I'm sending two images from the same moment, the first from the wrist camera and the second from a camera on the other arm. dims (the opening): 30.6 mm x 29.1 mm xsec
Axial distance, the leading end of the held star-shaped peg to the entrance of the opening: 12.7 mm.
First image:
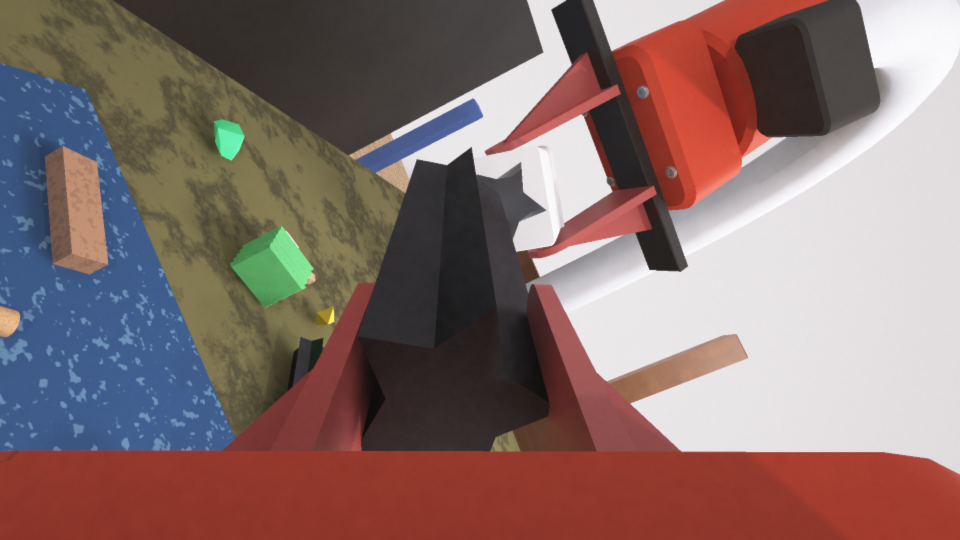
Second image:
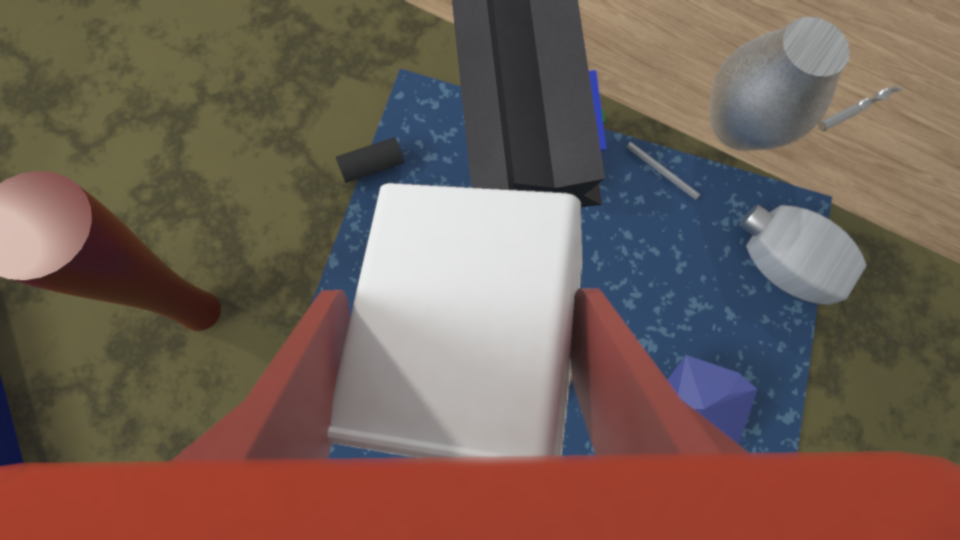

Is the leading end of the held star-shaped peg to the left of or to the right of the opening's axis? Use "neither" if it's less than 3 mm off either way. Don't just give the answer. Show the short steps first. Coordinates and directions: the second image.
Tip at (544, 201), opening at (490, 228)
Gap along the axis ≈ 12.7 mm
Pushed straight in, it lands at (537, 256)
Its miss has a component of 50.3 px right
Scale that way ≈ 5.01 px/mm
Offset = 50.3 / 5.01 = 10.0 mm
So: right

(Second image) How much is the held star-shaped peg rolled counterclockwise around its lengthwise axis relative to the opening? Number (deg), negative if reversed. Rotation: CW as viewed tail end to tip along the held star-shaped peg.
1

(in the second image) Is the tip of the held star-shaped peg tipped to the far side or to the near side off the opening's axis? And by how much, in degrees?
far side, 8 degrees

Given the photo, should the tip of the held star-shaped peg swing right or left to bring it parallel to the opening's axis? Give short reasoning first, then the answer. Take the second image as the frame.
Tip at (544, 201)
30 mm back along its center line: (527, 74)
If it were straight, that would be at (559, 84)
The difference has a component of 33.3 px left
At about 4.4 px/mm, that's 33.3 / 4.4 = 7.6 mm
Its tail end leans asin(7.6 / 30) = 15° that way, so its tip points right
So: left

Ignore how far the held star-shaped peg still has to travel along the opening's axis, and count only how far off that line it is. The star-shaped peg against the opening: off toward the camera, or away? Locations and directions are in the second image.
away

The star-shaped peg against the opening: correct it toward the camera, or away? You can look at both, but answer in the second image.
toward the camera
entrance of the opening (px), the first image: (501, 204)
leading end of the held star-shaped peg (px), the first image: (453, 190)
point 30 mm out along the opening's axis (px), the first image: (486, 210)
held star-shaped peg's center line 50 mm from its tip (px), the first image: (452, 236)
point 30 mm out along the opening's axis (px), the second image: (511, 95)
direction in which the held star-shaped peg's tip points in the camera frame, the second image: [0.10, 0.98, -0.19]
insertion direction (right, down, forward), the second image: [-0.16, 0.94, -0.31]
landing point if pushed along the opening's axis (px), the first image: (460, 188)

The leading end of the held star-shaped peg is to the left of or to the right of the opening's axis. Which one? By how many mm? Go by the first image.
left, 14.2 mm

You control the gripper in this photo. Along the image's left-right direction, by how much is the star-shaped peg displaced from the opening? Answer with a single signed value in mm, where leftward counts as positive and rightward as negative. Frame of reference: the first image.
+14.2 mm
